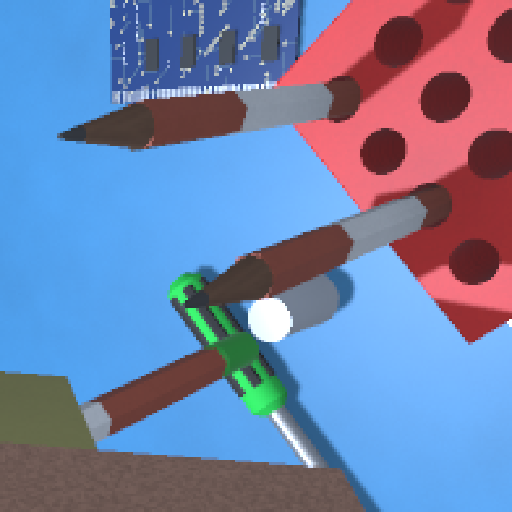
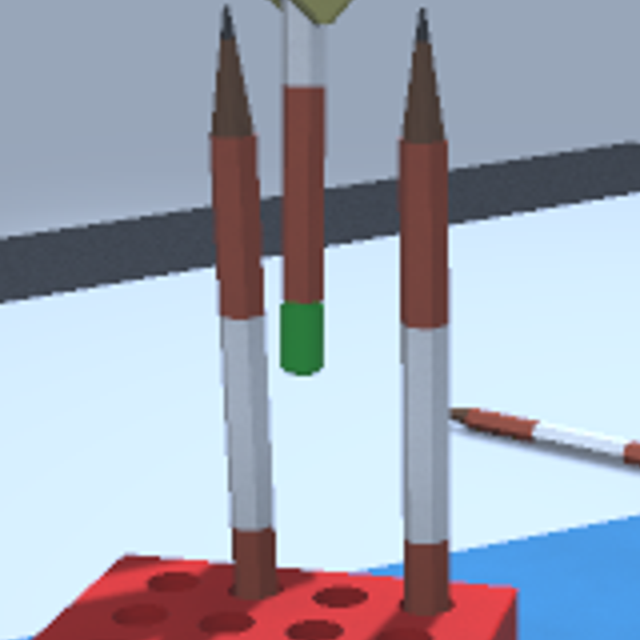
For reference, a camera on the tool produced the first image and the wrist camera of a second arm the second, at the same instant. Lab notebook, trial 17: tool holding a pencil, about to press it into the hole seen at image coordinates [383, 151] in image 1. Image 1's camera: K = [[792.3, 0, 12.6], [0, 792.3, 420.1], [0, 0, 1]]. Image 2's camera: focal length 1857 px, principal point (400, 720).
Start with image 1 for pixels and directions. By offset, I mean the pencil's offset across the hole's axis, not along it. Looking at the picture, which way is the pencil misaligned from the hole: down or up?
Down

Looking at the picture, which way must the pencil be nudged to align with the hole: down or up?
Up

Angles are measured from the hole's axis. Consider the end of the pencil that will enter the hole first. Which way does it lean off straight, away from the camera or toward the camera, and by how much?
Toward the camera, 4°

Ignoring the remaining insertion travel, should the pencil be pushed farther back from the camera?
No.

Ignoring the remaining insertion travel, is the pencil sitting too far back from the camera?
Yes.
